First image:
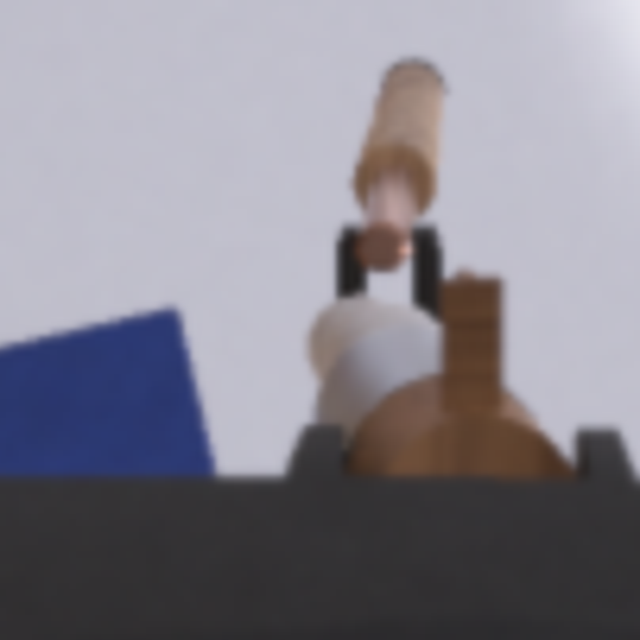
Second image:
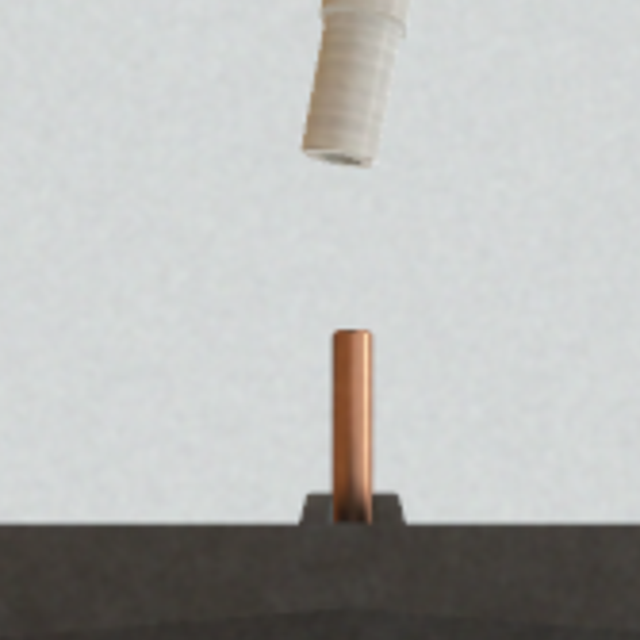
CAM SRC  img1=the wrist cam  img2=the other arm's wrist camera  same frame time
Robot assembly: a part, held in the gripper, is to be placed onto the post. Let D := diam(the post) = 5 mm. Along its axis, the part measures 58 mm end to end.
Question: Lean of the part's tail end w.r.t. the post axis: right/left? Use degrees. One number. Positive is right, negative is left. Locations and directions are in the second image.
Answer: +10

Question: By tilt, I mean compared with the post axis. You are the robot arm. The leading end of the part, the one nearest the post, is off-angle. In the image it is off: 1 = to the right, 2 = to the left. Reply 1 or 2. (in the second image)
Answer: 2

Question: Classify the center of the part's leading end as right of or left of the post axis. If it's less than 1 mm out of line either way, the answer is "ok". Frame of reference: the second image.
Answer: Left

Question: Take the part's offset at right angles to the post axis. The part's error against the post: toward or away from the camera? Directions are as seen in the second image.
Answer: Toward
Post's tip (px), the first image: x=382, y=248
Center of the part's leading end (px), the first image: x=357, y=345
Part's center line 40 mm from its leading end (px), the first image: x=433, y=456
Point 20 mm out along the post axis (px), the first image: x=375, y=284
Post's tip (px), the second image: x=352, y=330
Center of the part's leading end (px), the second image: x=338, y=159
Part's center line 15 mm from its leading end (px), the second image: x=361, y=33
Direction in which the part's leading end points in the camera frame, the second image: [-0.18, 0.98, -0.07]
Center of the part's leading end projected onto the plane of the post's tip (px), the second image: x=338, y=326
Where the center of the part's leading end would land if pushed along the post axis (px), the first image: x=365, y=306

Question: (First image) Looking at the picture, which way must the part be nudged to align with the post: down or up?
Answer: Up
